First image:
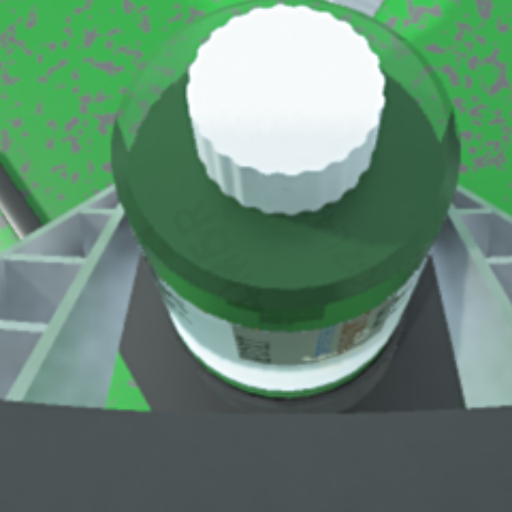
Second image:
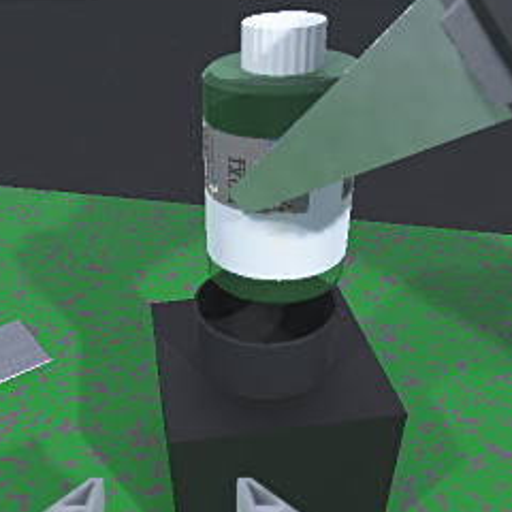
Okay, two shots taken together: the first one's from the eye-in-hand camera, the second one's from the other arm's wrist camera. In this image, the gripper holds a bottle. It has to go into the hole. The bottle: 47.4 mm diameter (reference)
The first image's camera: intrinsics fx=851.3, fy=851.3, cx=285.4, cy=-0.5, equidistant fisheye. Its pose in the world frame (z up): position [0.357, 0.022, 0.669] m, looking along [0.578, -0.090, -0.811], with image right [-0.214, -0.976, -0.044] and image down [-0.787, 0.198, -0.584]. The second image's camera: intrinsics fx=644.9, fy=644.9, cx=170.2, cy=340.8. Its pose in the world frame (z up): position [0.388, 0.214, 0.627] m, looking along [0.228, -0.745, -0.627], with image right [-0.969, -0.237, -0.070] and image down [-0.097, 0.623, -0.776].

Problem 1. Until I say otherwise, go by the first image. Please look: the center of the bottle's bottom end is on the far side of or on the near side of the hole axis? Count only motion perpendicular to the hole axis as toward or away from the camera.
Near side
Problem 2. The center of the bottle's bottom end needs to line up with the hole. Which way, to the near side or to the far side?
Far side
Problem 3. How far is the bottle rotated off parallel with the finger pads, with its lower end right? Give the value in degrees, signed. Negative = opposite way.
0
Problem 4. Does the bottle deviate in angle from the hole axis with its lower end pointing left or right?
Left
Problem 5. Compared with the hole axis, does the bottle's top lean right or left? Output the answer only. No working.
Right
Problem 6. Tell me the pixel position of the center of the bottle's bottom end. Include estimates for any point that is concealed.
[285, 286]
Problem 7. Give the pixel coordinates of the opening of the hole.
[288, 290]
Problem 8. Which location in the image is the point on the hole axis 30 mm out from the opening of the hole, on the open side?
[281, 246]
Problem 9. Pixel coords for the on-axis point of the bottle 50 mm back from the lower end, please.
[285, 190]
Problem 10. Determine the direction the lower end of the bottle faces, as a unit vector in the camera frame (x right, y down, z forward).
[0.00, 0.59, 0.80]
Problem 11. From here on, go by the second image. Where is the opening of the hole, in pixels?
[264, 300]
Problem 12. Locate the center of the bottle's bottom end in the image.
[274, 270]
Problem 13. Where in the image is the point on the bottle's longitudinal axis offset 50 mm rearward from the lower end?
[279, 130]
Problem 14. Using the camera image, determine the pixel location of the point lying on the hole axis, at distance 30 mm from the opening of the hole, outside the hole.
[266, 228]
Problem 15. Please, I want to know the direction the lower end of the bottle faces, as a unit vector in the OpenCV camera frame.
[0.06, 0.80, 0.59]
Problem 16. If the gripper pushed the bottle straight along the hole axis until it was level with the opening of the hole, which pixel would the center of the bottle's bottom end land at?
[273, 301]
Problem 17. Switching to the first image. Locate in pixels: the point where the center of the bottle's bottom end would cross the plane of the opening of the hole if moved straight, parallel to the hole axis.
[288, 303]
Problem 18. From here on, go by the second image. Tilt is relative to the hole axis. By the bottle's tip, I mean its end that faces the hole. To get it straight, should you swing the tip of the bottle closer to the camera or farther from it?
farther
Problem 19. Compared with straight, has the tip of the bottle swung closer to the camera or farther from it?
closer
